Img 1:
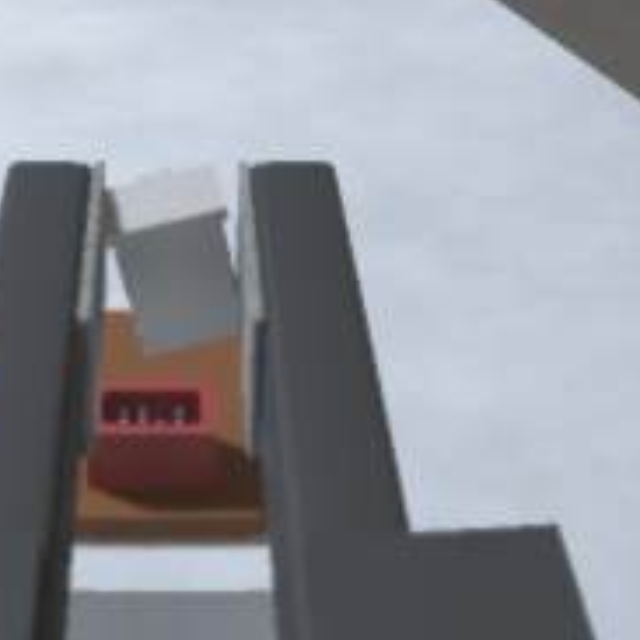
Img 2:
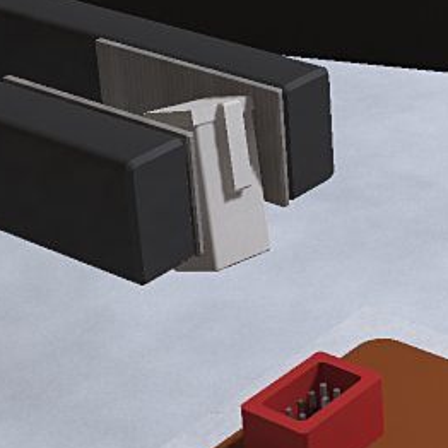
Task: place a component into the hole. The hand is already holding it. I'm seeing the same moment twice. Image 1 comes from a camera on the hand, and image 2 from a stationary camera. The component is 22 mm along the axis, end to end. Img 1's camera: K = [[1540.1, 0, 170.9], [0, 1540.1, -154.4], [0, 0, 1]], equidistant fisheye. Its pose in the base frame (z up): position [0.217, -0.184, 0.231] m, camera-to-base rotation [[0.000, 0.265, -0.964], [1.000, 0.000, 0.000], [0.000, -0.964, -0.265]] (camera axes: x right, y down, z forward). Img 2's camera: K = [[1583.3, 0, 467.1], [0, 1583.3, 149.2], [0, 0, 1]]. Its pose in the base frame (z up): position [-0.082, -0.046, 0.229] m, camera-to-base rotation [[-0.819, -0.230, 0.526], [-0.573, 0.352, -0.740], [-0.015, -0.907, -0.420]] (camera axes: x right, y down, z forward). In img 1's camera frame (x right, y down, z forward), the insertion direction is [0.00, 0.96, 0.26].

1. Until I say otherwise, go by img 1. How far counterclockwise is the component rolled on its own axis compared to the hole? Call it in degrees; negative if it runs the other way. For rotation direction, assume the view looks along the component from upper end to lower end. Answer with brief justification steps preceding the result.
Across its lower end, its midline runs from [140, 336] to [242, 311]
Matched to the hole, that would run from [139, 331] to [243, 317]
So it's rolled about 8° counterclockwise
Final answer: 8

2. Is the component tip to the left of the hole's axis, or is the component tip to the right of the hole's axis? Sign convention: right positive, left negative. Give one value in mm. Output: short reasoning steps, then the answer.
Lower end at [191, 324], hole at [151, 406]
Gap along the axis ≈ 20.1 mm
Pushed straight in, it lands at [190, 451]
Its miss has a component of 38.7 px right
Scale that way ≈ 7.55 px/mm
Offset = 38.7 / 7.55 = 5.1 mm
Final answer: 5.1

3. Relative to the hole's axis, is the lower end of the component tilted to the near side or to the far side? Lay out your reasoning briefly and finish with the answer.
If it were straight, the component would be seen about 57° from end-on
It's seen about 43° from end-on
Its upper end leans 57 - 43 = 14° to the near side, so its lower end points to the far side
Final answer: far side

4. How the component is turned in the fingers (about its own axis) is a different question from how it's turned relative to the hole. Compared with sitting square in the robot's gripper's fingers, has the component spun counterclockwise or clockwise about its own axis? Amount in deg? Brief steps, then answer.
Across its lower end, its midline runs from [140, 336] to [242, 311]
Square in the fingers, that would run from [139, 330] to [243, 318]
So it's rolled about 10° counterclockwise
Final answer: counterclockwise, 10 degrees

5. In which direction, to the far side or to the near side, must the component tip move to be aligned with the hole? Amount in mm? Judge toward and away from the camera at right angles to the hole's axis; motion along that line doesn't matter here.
far side, 10.0 mm
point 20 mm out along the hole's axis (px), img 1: [150, 283]
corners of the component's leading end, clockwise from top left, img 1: [135, 315], [236, 290], [248, 333], [144, 358]
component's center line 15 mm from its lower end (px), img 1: [169, 240]
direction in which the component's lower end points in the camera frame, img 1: [0.18, 0.85, 0.49]
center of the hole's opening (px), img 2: [312, 390]
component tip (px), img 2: [223, 261]
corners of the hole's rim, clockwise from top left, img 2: [259, 404], [321, 360], [364, 377], [302, 422]
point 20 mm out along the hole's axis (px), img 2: [303, 266]
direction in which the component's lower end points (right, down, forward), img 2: [0.12, 0.98, 0.14]
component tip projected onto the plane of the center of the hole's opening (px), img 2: [234, 385]
